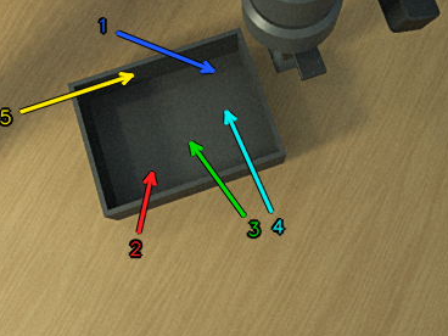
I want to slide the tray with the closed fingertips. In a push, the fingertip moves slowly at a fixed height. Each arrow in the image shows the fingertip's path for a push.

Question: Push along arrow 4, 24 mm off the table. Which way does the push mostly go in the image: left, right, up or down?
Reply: up

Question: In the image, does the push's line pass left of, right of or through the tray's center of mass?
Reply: Right of it

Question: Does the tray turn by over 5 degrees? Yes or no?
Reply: Yes
